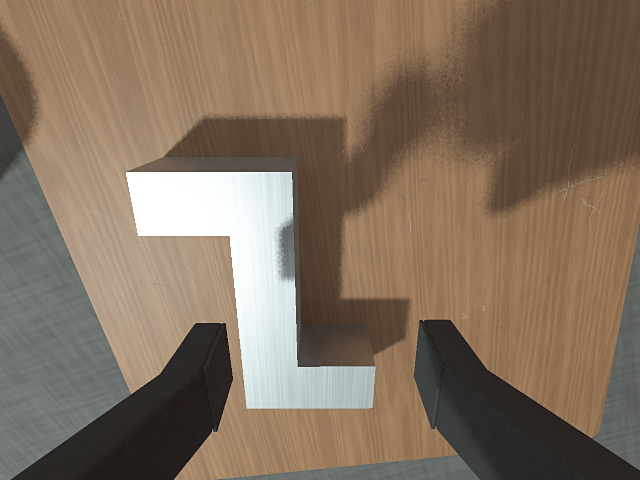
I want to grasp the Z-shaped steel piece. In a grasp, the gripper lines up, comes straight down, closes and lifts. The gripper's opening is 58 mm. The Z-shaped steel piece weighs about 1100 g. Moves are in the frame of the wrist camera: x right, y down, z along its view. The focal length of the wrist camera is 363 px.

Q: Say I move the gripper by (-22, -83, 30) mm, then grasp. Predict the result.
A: The fingers miss it, and close on air.

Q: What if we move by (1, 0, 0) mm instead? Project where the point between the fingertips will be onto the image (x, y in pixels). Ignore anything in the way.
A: (326, 350)

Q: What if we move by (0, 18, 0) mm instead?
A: (322, 408)

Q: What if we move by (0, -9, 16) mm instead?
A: (322, 311)

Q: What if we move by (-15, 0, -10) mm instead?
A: (269, 360)

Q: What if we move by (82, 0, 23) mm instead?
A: (541, 331)

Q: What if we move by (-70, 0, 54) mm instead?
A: (170, 314)

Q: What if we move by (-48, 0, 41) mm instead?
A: (209, 320)

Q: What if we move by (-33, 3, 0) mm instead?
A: (215, 359)
